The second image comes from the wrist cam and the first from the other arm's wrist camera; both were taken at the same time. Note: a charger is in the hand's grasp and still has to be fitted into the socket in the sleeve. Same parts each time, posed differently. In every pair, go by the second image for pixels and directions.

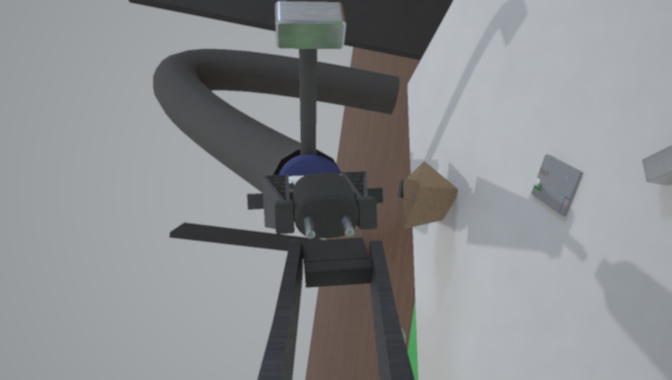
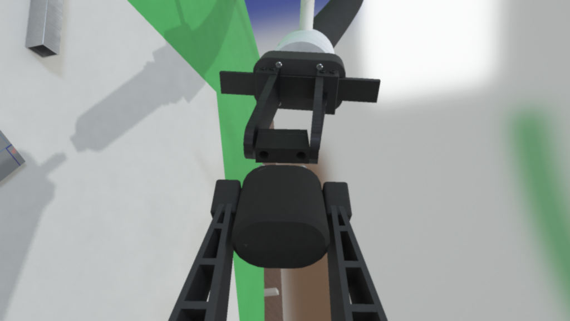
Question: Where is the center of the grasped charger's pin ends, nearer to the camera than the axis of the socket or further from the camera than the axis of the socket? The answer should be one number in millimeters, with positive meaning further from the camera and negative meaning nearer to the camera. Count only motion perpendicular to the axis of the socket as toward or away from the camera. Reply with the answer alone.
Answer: 0.0

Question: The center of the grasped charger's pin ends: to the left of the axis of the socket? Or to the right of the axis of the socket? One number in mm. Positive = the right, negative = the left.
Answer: 0.0

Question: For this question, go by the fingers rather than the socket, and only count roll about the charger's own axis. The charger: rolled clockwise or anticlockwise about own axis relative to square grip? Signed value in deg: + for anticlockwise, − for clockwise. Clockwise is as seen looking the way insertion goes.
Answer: 0.0

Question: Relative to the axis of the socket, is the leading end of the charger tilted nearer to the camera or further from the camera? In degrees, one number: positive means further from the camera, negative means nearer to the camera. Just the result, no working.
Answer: -0.3

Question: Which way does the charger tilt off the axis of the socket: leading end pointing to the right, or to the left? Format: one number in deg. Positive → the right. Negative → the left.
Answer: 0.1

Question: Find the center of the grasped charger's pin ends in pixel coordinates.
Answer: (282, 168)

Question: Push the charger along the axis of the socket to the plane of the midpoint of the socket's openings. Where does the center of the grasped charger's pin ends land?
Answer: (282, 155)

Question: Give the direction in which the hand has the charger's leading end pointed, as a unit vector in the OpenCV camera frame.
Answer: [0.00, -0.51, 0.86]

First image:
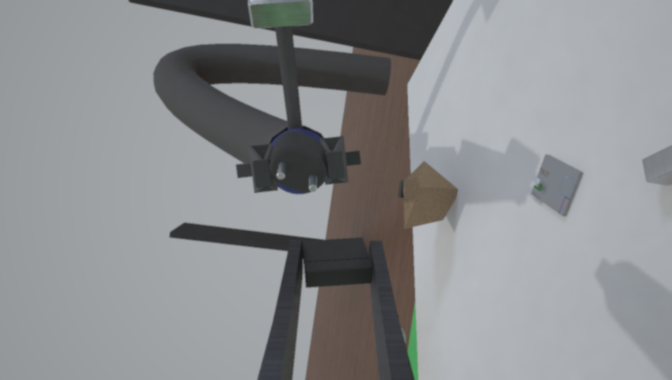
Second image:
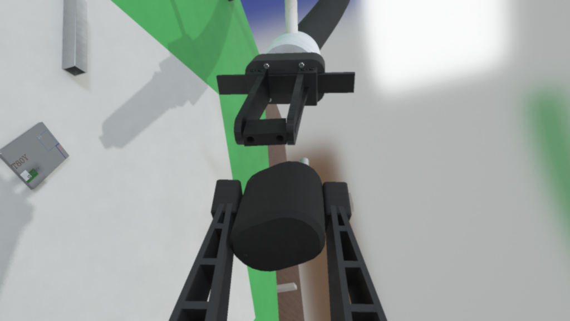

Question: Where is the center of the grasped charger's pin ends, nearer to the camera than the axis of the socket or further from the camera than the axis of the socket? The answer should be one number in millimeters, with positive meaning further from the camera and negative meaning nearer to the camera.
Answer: -12.2

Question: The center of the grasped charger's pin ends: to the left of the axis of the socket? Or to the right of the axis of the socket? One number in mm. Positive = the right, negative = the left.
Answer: 12.7

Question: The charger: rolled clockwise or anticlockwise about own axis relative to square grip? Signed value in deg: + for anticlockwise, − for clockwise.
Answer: 28.4

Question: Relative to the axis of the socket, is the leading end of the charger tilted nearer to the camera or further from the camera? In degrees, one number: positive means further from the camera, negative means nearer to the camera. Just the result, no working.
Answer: -0.4

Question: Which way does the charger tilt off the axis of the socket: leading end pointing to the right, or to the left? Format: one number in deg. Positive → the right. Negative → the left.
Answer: 3.9

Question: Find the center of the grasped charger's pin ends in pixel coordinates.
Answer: (286, 168)

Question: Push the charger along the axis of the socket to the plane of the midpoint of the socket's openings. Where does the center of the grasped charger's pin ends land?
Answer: (286, 123)

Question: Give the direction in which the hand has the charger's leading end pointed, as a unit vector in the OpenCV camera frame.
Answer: [0.07, -0.51, 0.86]

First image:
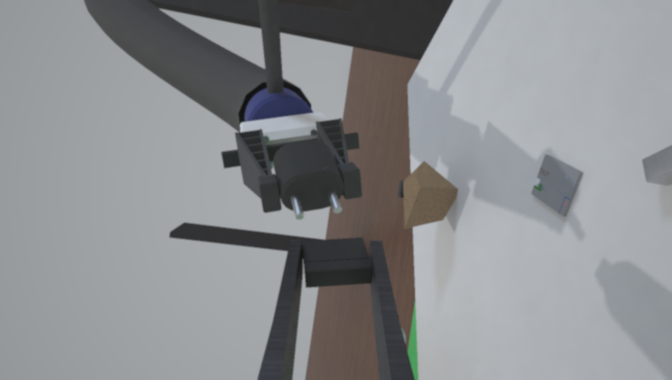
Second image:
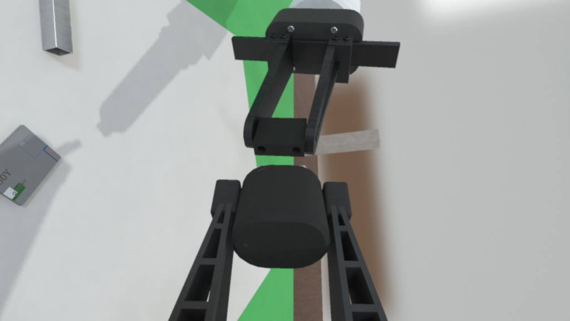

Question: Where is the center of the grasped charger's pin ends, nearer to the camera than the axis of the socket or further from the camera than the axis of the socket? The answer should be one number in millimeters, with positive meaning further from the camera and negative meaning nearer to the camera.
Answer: -7.7

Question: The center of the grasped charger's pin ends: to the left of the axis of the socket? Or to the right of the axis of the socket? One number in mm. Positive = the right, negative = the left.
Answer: 3.3

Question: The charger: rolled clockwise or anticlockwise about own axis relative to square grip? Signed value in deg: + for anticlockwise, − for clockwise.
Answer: 0.3

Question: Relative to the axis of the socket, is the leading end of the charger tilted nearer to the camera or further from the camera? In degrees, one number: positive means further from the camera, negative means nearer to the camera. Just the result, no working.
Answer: 14.6

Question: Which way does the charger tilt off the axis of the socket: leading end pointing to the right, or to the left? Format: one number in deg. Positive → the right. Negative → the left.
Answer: -4.0

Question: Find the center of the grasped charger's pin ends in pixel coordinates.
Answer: (282, 168)

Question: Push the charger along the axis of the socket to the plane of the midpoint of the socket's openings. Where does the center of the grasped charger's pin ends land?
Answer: (286, 140)

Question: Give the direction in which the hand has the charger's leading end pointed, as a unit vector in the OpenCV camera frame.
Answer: [0.00, -0.51, 0.86]

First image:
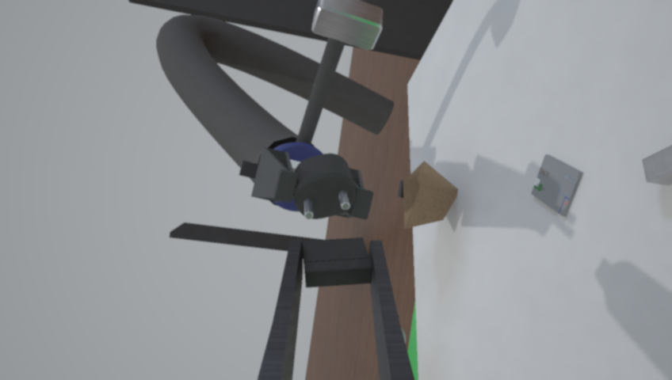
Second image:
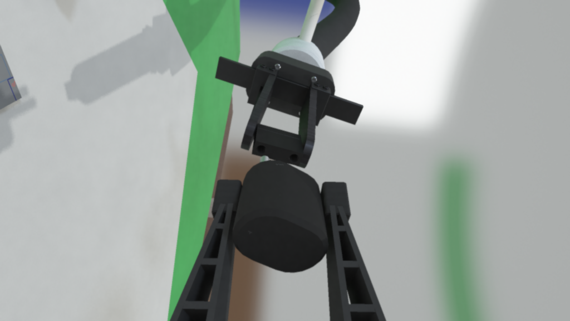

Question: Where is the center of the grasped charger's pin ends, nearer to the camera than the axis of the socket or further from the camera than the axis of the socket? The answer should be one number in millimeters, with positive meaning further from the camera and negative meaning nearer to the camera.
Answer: -5.8

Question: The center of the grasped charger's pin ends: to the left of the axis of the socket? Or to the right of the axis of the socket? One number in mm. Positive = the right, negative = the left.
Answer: 2.2

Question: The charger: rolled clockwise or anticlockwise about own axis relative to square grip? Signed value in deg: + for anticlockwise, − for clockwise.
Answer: -29.9

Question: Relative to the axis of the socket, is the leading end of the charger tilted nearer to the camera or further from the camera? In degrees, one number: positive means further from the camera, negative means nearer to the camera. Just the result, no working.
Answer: 0.0

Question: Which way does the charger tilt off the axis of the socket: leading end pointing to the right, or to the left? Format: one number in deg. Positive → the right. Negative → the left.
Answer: 1.7

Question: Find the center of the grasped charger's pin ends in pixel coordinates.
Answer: (282, 168)

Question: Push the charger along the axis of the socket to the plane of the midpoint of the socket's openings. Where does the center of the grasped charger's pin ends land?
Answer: (281, 144)

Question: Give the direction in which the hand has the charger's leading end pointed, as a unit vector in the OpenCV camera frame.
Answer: [0.00, -0.51, 0.86]

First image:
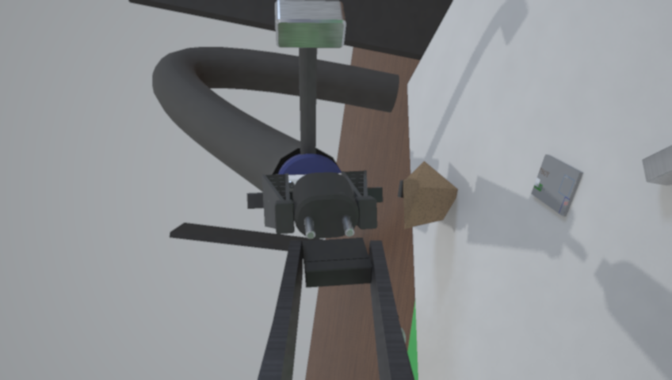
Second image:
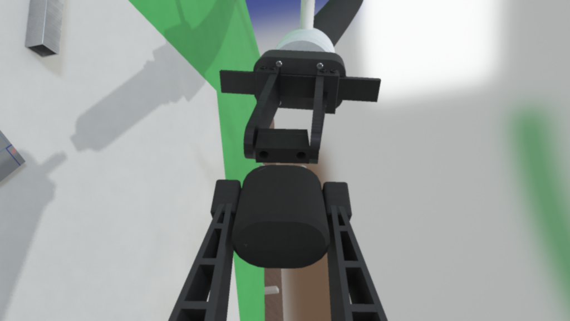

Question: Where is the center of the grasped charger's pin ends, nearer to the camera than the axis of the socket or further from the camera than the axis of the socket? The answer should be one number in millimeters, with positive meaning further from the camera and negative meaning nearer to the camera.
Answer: 0.0

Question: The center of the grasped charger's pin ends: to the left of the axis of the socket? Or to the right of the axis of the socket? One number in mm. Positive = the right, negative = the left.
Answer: 0.0

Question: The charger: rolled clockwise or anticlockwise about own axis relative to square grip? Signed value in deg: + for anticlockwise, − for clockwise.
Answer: 0.0

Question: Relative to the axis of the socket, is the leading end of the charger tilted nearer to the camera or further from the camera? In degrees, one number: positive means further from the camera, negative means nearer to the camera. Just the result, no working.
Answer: 0.0

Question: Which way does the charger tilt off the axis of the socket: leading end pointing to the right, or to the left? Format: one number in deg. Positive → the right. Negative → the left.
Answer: 0.0

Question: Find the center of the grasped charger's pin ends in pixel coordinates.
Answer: (282, 168)

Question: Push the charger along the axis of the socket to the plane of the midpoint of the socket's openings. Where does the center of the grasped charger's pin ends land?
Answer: (282, 155)

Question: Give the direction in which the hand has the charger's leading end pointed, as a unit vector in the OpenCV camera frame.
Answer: [0.00, -0.51, 0.86]
